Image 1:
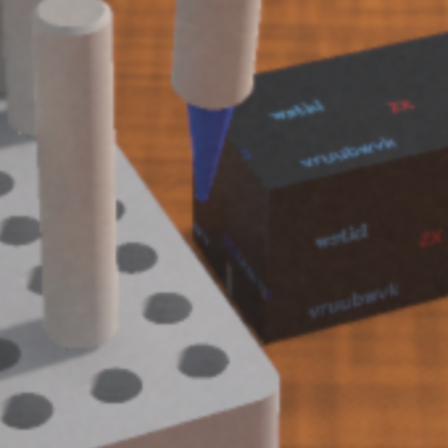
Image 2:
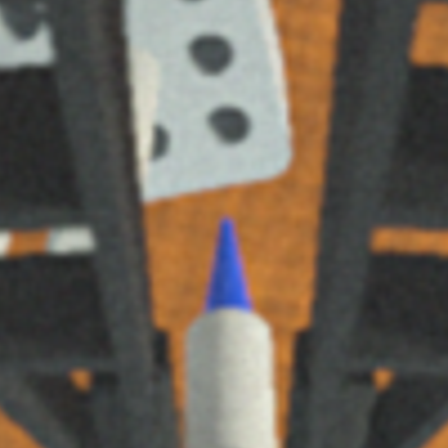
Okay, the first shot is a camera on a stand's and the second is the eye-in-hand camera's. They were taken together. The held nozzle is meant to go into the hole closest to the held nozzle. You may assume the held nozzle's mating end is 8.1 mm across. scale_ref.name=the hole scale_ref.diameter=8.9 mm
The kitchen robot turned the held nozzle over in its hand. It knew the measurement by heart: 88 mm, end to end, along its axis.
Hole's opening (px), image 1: (201, 361)
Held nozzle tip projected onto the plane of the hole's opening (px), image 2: (226, 130)
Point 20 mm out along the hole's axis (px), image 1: (202, 265)
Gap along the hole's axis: 0.0342 m
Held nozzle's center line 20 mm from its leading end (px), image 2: (227, 308)
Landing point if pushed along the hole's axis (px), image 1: (201, 364)
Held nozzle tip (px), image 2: (225, 221)
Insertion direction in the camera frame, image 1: [-0.05, 0.83, 0.55]
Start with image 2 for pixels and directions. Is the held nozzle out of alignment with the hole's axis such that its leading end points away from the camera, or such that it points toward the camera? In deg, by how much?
11° toward
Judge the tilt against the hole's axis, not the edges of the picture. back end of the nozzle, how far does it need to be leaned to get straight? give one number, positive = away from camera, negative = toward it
-11°
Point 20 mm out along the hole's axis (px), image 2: (227, 175)
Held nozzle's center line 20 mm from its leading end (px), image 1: (209, 107)
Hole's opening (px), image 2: (228, 126)
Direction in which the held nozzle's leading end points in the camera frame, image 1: [-0.11, 0.71, 0.69]
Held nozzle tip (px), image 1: (202, 197)
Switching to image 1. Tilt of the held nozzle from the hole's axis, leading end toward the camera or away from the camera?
Away
